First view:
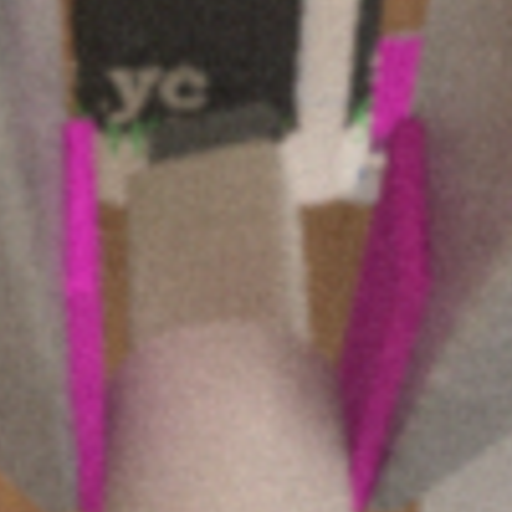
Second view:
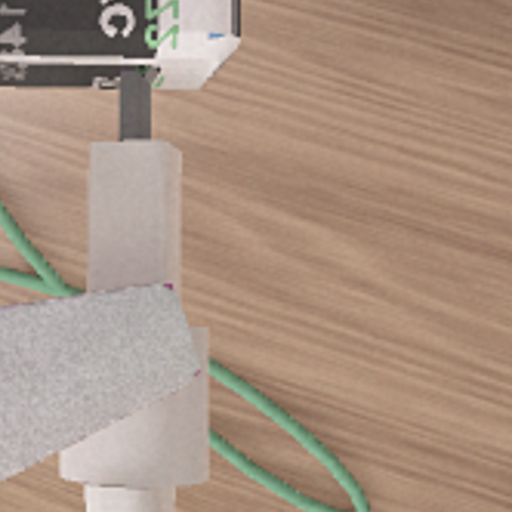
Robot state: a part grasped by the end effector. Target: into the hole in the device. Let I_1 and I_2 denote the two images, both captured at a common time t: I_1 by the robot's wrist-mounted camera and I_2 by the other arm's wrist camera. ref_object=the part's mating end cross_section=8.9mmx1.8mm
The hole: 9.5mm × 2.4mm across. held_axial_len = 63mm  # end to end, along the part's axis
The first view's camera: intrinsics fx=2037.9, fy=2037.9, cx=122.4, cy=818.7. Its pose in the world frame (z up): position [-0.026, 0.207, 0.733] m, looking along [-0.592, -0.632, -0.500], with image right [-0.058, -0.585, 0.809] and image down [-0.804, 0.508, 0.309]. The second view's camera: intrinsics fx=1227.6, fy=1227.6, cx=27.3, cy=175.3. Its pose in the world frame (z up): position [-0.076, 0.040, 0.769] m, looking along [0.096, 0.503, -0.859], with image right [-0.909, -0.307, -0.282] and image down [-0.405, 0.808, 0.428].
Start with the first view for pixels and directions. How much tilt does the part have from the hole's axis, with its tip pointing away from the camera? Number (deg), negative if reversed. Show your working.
If it were straight, the part would be seen about 41° from end-on
It's seen about 41° from end-on
Its back end leans 41 - 41 = 0°
Answer: 0

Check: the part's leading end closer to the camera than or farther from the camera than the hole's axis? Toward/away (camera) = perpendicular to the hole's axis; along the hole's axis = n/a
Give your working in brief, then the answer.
The first view: tip at (210, 123), hole at (228, 131)
The second view: tip at (137, 77), hole at (146, 74)
Let g be the gap along the axis, d the offset away from the first view's camera, and s the offset to the right in the first view
s ≈ -1.2 mm
In the first view it looks -0.6 mm out along the axis: 0.66 g + 0.75 d = -0.6
In the second view it looks 0.4 mm out along the axis: 0.98 g - 0.19 s = 0.4
Solving: g = 0.2 mm, d = -1.0 mm
Answer: Closer

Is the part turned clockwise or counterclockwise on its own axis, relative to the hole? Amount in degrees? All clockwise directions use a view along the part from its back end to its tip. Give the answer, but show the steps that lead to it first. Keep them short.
Across its tip, its midline runs from (153, 137) to (268, 109)
Matched to the hole, that would run from (150, 124) to (270, 122)
So it's rolled about 16° counterclockwise
Answer: Counterclockwise, 16 degrees

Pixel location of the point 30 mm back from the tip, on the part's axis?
(225, 466)

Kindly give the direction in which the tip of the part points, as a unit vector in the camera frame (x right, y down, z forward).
[-0.01, -0.86, 0.50]

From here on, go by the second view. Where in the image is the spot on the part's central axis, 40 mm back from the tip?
(133, 476)

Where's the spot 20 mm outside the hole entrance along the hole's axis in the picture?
(144, 272)

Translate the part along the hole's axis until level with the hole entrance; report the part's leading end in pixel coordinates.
(137, 76)

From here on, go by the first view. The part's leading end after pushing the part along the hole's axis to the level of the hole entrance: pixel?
(210, 122)

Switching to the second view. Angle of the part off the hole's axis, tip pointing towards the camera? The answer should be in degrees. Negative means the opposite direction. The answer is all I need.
0
